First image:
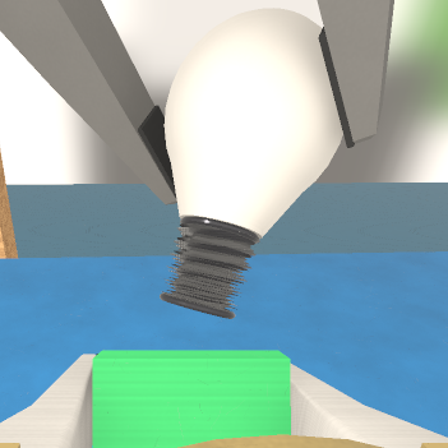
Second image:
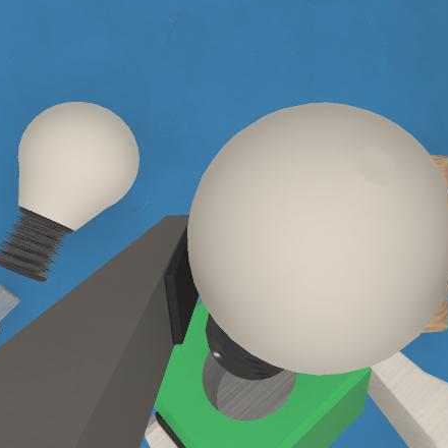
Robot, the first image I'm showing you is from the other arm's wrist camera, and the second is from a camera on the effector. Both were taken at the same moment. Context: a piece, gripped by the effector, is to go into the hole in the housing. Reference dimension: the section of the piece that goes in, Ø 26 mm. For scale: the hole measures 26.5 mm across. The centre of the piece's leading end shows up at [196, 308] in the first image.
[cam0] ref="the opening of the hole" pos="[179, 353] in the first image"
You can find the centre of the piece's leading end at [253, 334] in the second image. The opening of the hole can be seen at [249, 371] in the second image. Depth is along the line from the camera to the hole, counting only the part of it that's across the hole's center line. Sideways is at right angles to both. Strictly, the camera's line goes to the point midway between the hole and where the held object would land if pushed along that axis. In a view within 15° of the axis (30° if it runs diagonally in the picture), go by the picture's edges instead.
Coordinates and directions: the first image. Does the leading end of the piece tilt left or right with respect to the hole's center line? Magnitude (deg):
left, 17 deg

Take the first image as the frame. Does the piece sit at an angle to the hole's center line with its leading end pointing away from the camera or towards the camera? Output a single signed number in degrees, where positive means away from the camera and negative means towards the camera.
11

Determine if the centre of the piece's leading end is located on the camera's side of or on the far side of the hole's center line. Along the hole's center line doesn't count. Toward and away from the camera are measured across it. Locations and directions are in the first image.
far side

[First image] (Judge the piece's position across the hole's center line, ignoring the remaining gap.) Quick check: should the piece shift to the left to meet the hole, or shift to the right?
It should shift to the left.
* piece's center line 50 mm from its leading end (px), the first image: [244, 146]
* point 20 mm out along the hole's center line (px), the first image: [179, 290]
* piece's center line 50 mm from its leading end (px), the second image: [312, 252]
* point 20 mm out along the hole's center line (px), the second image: [240, 349]
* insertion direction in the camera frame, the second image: [-0.01, 0.51, 0.86]
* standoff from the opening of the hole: 14.4 mm
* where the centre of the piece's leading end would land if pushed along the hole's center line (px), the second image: [258, 350]
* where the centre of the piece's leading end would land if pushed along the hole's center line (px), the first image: [196, 353]

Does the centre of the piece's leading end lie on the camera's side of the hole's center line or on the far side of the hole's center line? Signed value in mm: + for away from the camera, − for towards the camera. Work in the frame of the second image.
4.7

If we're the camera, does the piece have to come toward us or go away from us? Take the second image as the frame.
toward us
